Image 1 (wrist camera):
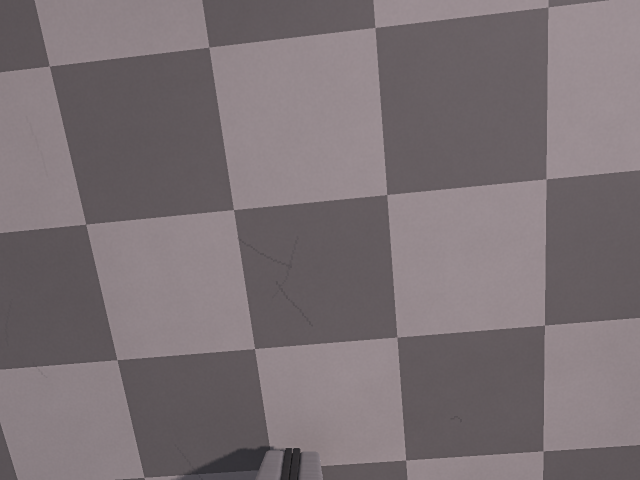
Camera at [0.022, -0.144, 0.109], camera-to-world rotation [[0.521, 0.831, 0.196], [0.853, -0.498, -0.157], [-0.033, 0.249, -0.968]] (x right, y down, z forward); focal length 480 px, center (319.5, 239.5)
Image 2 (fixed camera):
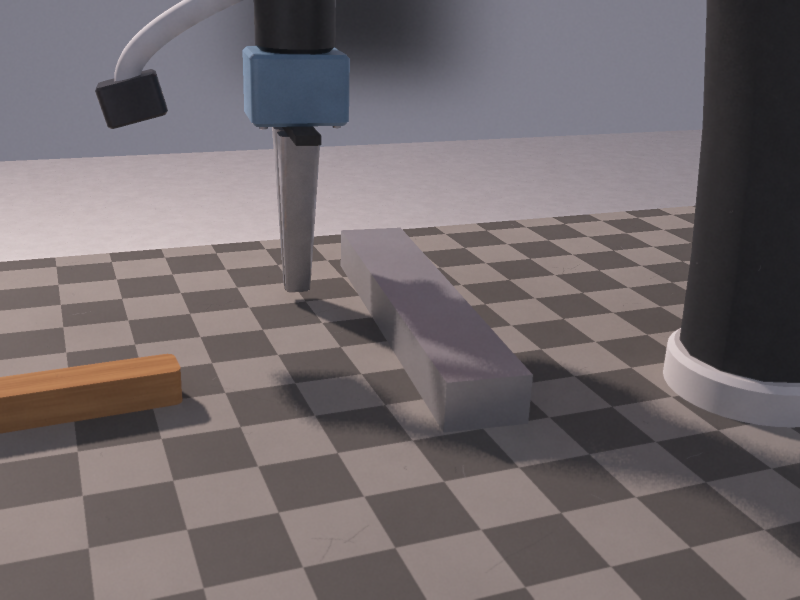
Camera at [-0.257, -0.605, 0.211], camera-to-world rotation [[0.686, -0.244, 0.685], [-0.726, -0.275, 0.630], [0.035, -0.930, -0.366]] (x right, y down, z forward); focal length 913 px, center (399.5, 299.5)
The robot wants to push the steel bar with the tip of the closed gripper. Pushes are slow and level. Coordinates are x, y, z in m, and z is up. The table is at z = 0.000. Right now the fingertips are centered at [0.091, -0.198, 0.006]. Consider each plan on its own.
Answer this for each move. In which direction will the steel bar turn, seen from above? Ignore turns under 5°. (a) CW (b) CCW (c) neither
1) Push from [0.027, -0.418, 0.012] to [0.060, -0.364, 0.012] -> c
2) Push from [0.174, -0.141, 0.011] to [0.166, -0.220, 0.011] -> a
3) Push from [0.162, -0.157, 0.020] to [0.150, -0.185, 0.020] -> c
